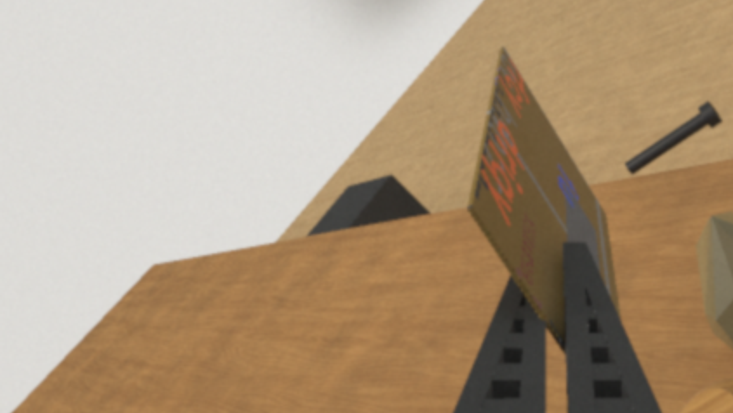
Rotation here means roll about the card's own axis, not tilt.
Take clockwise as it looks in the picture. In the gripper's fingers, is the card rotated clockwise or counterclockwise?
counterclockwise
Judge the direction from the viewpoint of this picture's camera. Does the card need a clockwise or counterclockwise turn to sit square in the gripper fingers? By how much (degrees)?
29.5° clockwise
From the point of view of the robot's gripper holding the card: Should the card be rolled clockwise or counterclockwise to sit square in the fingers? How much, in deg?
29.5° clockwise
